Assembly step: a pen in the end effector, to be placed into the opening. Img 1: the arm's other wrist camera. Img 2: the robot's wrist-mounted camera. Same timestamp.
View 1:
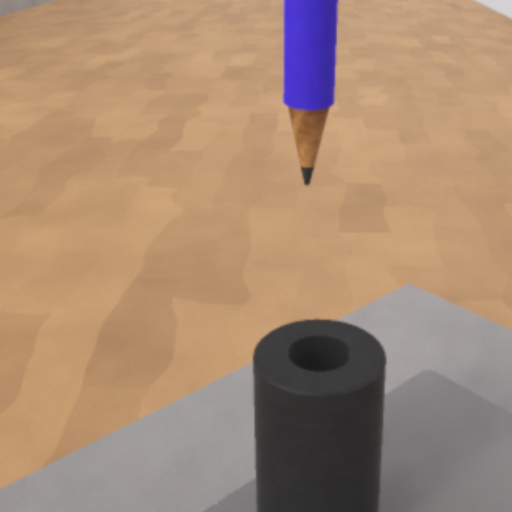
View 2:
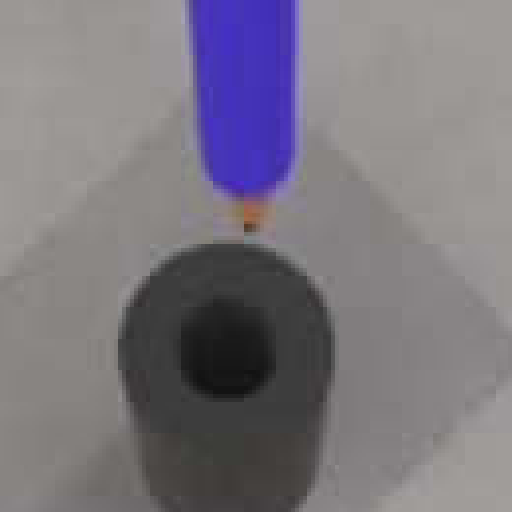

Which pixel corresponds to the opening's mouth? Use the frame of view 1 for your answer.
(319, 352)

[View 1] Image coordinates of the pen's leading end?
(307, 184)

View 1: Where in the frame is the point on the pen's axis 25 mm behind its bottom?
(310, 40)

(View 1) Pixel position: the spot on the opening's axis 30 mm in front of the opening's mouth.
(321, 204)

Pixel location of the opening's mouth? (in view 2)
(226, 348)

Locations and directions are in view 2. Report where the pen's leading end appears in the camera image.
(249, 230)

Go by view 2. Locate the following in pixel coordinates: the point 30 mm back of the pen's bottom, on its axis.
(244, 53)

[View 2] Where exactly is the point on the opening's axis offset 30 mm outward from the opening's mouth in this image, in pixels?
(224, 244)

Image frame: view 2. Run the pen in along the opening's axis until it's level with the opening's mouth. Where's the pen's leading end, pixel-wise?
(248, 349)

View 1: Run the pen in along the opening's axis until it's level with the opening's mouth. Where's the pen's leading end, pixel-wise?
(306, 352)

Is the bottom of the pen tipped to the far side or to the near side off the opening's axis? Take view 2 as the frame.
Near side

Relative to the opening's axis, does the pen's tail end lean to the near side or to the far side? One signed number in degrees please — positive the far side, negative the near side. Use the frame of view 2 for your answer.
4

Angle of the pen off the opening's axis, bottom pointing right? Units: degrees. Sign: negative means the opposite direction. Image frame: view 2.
1
